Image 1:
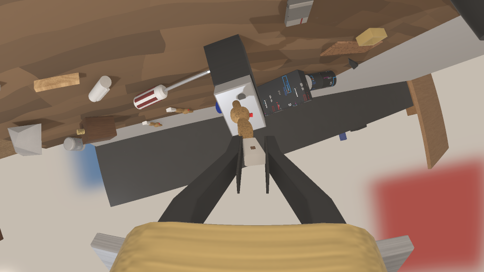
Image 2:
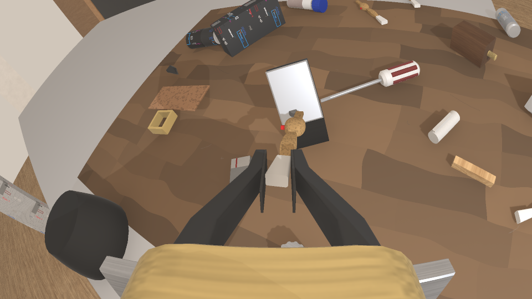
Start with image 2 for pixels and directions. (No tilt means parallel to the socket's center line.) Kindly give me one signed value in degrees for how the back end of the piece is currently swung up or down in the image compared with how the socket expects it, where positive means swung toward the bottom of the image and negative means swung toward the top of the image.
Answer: +9°
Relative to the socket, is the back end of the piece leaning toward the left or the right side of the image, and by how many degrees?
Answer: Toward the left side, 7 degrees
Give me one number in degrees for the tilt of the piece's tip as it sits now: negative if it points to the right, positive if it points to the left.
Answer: -7°
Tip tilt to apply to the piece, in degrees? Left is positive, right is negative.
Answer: +7°
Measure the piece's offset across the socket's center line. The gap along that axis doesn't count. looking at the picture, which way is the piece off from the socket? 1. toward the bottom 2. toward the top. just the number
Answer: 2
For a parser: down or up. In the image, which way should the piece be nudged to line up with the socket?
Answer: down
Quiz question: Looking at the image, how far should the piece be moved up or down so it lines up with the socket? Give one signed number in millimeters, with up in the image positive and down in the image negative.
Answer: -2 mm
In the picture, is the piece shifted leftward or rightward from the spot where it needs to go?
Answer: It's shifted rightward.
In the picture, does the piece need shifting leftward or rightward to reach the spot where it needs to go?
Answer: It needs shifting leftward.
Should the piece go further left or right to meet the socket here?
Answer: left
